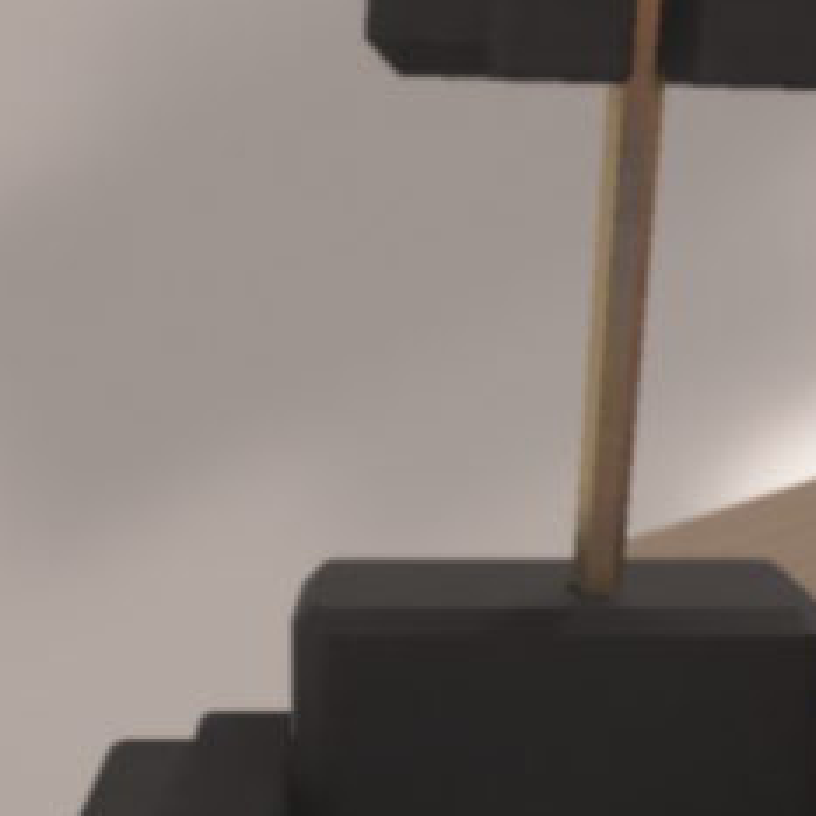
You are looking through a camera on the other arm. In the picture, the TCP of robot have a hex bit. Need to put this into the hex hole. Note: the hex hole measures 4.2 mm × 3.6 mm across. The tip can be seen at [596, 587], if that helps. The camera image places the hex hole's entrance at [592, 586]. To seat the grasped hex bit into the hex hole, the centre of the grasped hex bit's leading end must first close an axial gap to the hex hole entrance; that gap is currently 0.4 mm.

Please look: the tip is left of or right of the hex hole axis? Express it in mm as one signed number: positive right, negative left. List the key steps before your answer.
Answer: Tip at [596, 587], hex hole at [592, 586]
Gap along the axis ≈ 0.4 mm
Pushed straight in, it lands at [596, 594]
Its miss has a component of 4.1 px right
Scale that way ≈ 15.02 px/mm
Offset = 4.1 / 15.02 = 0.3 mm
Answer: 0.3
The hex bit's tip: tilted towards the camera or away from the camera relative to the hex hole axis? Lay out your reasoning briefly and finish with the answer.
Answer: If it were straight, the hex bit would be seen about 76° from end-on
It's seen about 65° from end-on
Its tail end leans 76 - 65 = 11° towards the camera, so its tip points away from the camera
Answer: Away
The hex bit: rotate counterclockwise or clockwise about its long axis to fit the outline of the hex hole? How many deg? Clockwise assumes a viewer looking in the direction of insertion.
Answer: Can't tell exactly from this view: somewhere between 7 degrees clockwise and 25 degrees counterclockwise. A closer look or another angle would help.
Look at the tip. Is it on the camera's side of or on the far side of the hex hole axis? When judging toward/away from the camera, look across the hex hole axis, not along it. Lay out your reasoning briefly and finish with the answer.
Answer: Tip at [596, 587], hex hole at [592, 586]
Gap along the axis ≈ 0.4 mm
Pushed straight in, it lands at [596, 594]
Its miss has a component of 7.8 px towards the camera
Scale that way ≈ 3.55 px/mm
Offset = 7.8 / 3.55 = 2.2 mm
Answer: Camera's side
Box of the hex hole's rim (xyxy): [563, 580, 622, 592]
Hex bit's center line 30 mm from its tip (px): [632, 131]
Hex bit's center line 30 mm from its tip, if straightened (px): [603, 128]
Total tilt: 12 degrees
